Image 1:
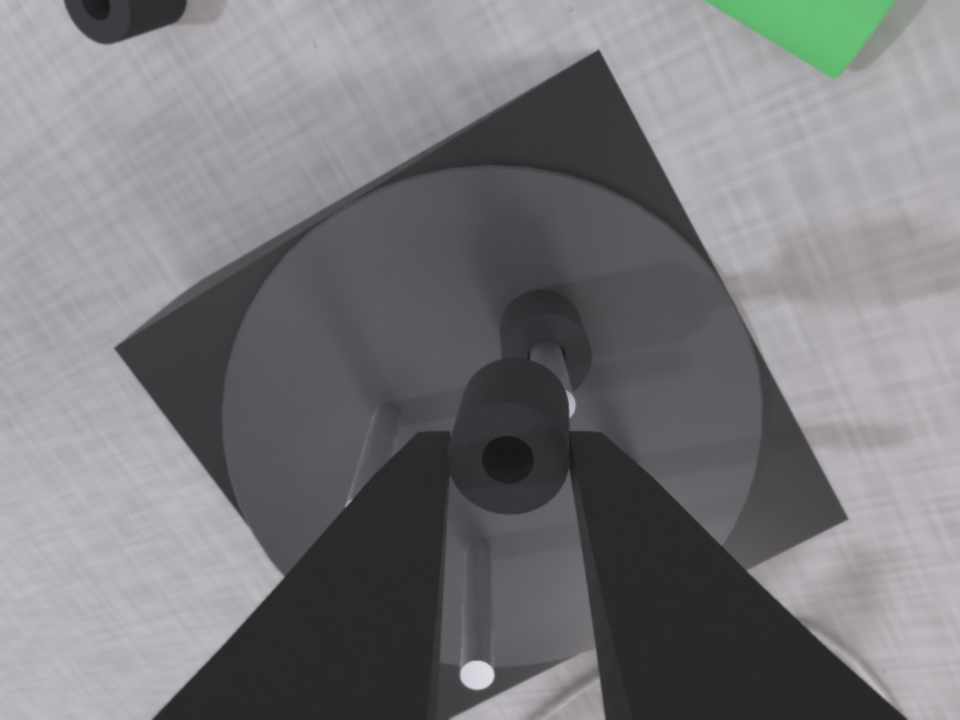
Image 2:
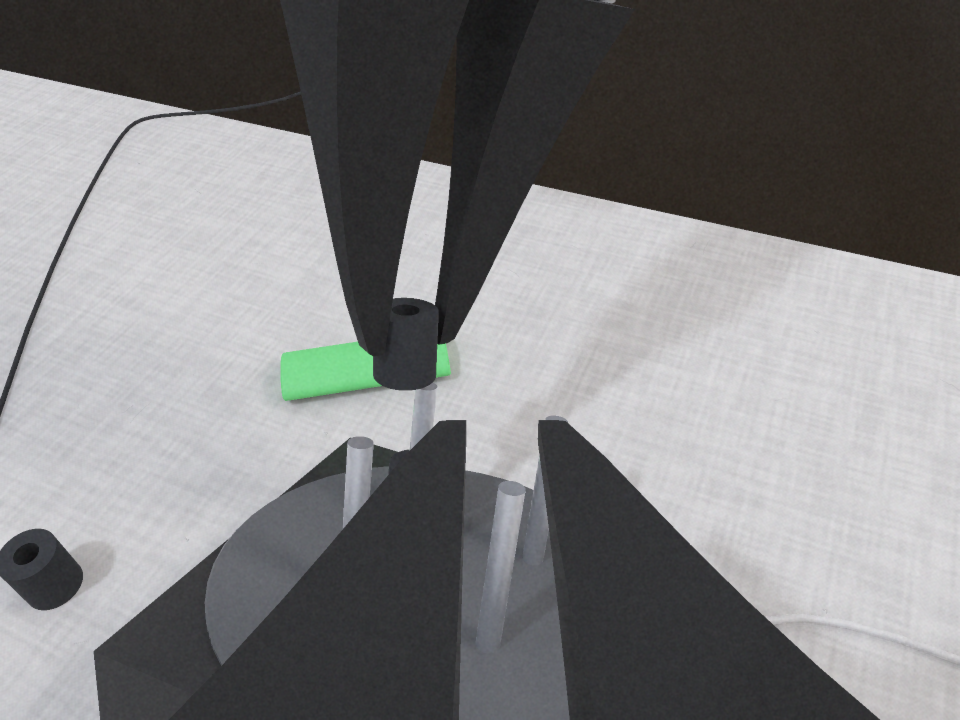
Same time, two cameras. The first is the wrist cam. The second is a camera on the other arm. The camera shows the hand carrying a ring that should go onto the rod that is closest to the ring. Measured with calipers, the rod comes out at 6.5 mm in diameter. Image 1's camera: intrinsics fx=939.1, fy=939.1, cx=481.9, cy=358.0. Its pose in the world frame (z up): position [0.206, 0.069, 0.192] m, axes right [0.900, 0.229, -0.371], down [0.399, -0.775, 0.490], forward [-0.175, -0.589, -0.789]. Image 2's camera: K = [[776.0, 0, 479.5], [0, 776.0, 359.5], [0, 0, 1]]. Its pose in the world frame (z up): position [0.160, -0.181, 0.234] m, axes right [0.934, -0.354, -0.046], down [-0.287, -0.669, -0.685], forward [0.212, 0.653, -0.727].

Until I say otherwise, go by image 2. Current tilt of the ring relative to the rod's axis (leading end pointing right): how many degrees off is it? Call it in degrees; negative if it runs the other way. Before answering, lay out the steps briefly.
Leading end at (404, 375)
20 mm back along its center line: (405, 312)
If it were straight, that would be at (410, 311)
The difference has a component of 4.3 px left
At about 3.59 px/mm, that's 4.3 / 3.59 = 1.2 mm
Its rear end leans asin(1.2 / 20) = 3° that way, so its leading end points right
So: 3
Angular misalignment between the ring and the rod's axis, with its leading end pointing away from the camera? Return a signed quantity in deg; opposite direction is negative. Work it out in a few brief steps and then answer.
If it were straight, the ring would be seen about 66° from end-on
It's seen about 62° from end-on
Its rear end leans 66 - 62 = 4° closer to the camera, so its leading end points farther from the camera
So: 4
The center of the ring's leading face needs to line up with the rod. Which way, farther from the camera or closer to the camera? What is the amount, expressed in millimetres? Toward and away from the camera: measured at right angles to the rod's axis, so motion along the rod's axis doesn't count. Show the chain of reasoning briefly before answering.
Image 2: leading end at (404, 375), rod at (426, 385)
Image 1: leading end at (515, 407), rod at (556, 405)
Let g be the gap along the axis, d the offset away from image 2's camera, and s the offset to the right in image 2
s ≈ -6.6 mm
In image 2 it looks 2.2 mm out along the axis: 0.91 g + 0.42 d + 0.01 s = 2.2
In image 1 it looks -1.0 mm out along the axis: 0.36 g - 0.61 d + 0.7 s = -1.0
Solving: g = 4.1 mm, d = -3.5 mm
So: 3.5 mm farther
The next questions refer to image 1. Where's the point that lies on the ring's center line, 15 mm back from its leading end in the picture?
(510, 444)
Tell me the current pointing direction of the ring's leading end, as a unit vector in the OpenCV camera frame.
[0.09, -0.32, 0.94]
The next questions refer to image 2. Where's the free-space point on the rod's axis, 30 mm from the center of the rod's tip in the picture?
(436, 289)
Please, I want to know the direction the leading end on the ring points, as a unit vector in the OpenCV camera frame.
[-0.06, 0.89, 0.45]
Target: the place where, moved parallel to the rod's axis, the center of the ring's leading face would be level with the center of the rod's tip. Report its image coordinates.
(403, 388)
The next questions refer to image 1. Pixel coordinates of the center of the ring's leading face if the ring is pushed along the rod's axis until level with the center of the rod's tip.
(514, 399)
